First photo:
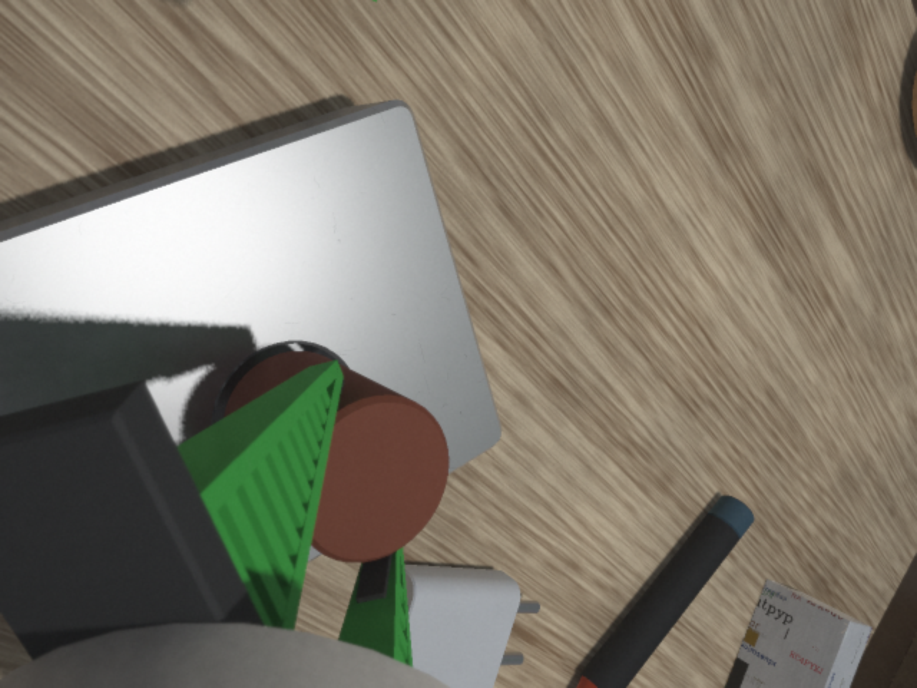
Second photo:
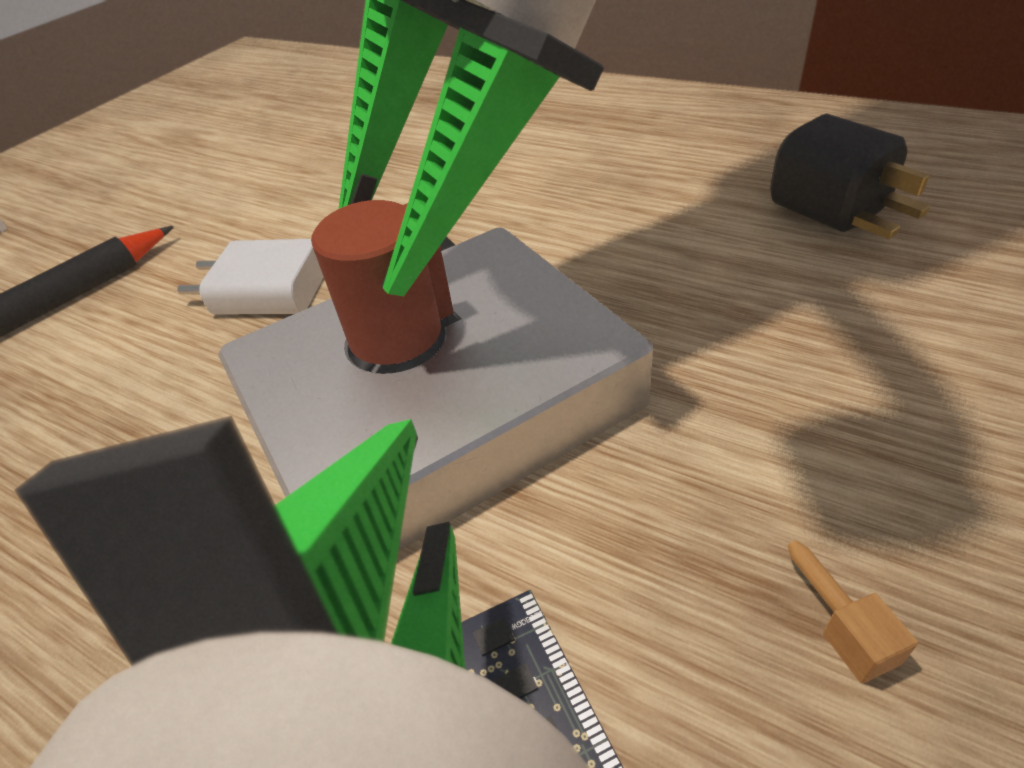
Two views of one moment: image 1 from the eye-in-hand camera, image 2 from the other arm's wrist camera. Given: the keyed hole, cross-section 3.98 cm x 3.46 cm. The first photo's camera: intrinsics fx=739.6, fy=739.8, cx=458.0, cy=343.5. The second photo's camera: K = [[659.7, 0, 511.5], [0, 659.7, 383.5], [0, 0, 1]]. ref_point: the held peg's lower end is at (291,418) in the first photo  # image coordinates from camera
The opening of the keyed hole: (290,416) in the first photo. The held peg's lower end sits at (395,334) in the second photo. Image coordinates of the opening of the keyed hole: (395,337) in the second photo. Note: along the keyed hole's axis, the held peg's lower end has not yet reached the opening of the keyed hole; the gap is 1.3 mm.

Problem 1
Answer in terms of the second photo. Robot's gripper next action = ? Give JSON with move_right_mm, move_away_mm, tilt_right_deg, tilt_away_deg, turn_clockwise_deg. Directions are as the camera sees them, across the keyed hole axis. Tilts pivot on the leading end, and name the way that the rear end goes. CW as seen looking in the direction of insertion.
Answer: {"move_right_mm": -0.1, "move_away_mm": 0.0, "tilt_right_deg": 0, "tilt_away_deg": 0, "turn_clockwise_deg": 0}
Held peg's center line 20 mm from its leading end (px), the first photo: (326,444)
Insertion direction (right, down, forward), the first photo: [-0.55, -0.19, 0.81]
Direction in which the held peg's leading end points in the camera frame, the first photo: [-0.55, -0.19, 0.81]
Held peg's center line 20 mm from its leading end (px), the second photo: (381,288)
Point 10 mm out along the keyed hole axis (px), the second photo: (389,315)
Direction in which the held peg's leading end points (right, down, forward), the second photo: [0.10, 0.70, 0.71]
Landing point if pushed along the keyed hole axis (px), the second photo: (396,337)
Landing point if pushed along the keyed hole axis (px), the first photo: (289,416)
